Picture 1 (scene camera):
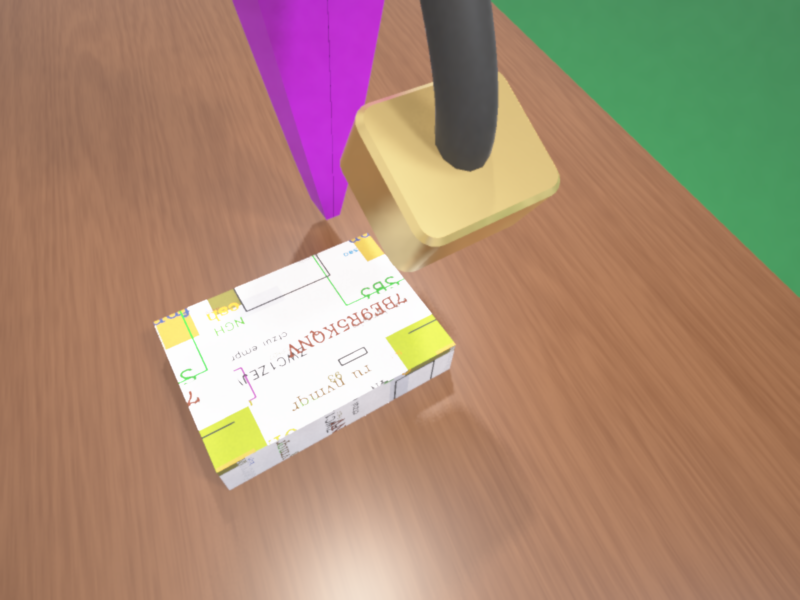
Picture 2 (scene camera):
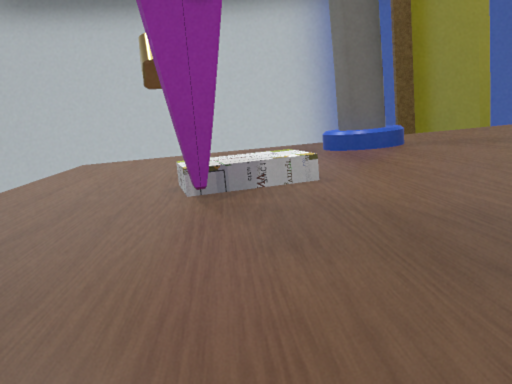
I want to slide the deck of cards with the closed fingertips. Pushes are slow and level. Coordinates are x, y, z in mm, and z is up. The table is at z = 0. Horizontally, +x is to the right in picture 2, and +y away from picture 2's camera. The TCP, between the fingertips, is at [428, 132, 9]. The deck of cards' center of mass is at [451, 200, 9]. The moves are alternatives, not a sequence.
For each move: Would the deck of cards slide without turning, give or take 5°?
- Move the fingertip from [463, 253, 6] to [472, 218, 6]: No
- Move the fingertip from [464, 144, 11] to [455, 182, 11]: Yes
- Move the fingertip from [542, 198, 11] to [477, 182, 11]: No
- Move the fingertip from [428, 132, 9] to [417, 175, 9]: No
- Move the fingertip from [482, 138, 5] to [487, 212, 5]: No
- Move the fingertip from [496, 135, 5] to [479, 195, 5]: No
